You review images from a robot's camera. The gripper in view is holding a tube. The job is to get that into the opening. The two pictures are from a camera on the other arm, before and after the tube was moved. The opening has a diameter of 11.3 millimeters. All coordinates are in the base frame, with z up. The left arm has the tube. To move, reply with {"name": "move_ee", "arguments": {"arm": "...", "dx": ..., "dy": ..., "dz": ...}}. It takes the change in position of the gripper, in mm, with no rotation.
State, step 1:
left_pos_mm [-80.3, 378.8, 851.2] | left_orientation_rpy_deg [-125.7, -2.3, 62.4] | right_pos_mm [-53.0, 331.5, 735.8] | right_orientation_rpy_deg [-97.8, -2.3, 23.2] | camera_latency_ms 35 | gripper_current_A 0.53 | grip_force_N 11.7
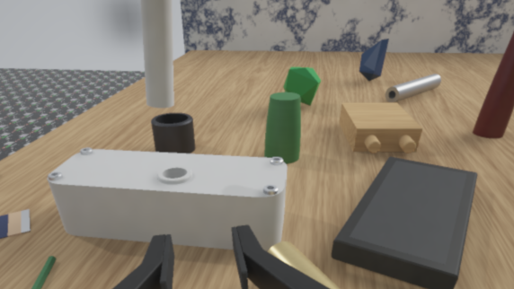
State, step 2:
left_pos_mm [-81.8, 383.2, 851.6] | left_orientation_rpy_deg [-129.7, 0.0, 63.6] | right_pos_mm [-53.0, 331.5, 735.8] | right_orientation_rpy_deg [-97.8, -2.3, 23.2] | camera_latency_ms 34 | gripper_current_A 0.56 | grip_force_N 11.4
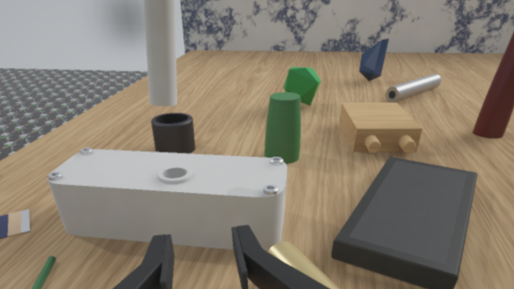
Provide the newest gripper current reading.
0.56 A
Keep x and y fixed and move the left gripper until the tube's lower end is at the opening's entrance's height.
{"name": "move_ee", "arguments": {"arm": "left", "dx": 0.0, "dy": 0.0, "dz": -30.5}}
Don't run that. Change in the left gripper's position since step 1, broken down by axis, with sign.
[-1.5, 4.4, 0.4]
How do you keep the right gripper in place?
{"name": "move_ee", "arguments": {"arm": "right", "dx": 0.0, "dy": 0.0, "dz": 0.0}}
